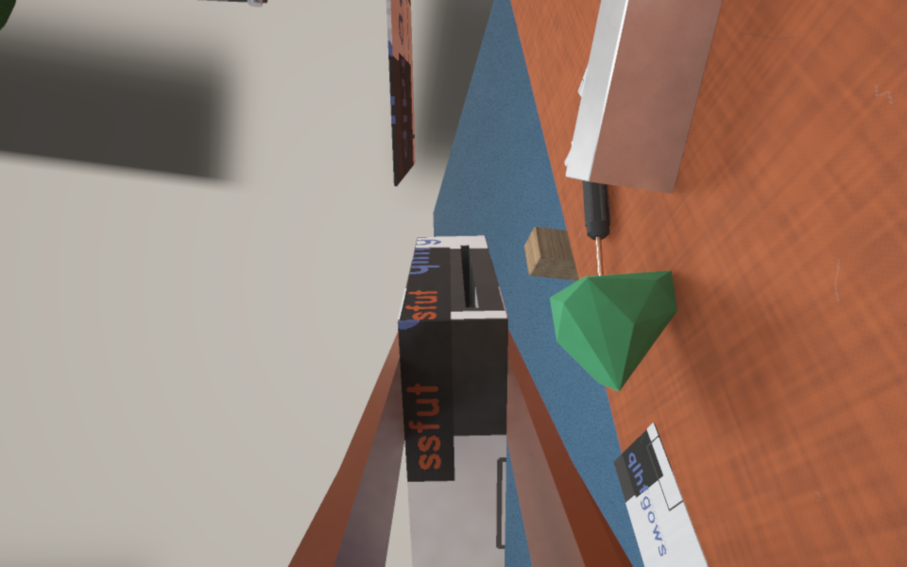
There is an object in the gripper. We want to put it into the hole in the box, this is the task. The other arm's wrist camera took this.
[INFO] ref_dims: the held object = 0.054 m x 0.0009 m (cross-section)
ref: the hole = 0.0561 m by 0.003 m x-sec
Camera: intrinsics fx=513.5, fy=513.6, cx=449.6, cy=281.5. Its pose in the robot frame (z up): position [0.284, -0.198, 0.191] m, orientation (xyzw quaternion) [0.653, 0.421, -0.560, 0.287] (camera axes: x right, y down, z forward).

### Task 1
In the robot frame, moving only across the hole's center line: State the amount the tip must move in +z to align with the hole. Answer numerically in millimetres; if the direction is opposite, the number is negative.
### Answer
-15.1
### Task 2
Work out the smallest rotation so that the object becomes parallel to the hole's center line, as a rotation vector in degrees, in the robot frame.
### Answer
[1, 1, -1]
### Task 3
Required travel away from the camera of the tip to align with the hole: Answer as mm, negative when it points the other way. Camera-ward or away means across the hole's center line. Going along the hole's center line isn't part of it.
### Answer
-4.9
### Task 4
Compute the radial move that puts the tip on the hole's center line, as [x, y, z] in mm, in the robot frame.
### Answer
[3.3, 6.8, -15.1]
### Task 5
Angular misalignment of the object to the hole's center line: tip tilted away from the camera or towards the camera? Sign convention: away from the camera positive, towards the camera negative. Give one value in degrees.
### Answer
-1
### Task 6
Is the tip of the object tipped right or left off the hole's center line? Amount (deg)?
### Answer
Left, 1°
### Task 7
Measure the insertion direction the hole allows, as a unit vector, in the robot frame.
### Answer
[0.66, -0.73, -0.18]
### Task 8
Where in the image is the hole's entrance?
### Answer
[467, 270]
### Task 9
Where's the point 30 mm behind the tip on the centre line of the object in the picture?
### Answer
[402, 54]
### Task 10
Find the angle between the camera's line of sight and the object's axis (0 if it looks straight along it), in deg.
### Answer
84°
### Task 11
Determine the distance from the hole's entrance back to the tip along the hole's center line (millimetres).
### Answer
27.1 mm
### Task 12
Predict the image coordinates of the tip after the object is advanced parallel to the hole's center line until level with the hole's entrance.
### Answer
[411, 267]
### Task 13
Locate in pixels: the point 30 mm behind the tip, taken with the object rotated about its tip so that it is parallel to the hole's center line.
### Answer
[400, 54]
